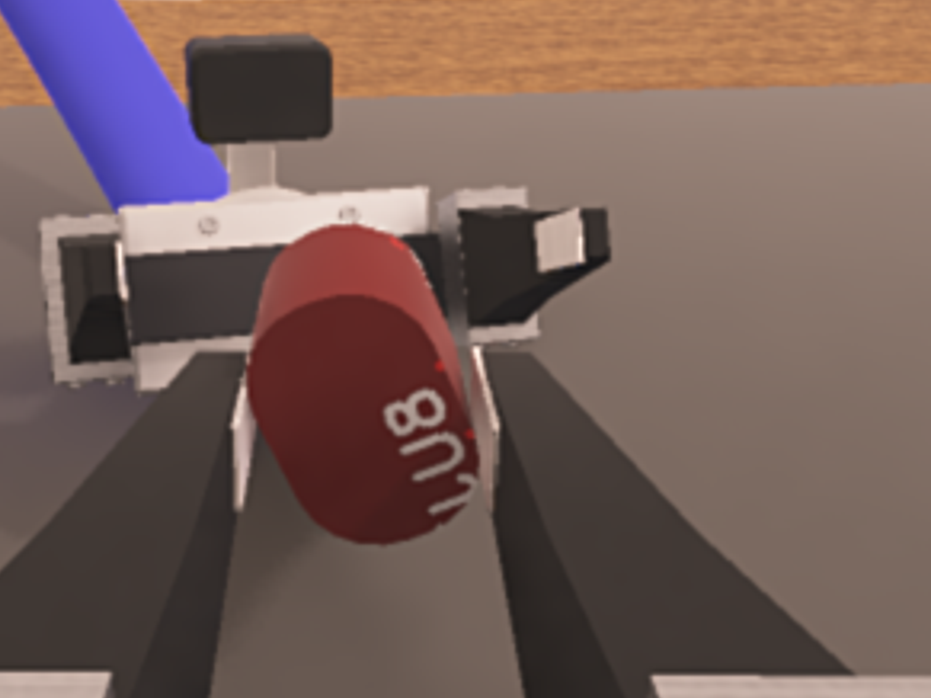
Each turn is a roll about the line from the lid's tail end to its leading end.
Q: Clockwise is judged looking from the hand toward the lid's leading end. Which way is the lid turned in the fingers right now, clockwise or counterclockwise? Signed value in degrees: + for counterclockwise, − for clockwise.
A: 23.9

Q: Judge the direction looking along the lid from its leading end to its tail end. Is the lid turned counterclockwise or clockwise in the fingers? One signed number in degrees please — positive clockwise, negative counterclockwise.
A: 23.9
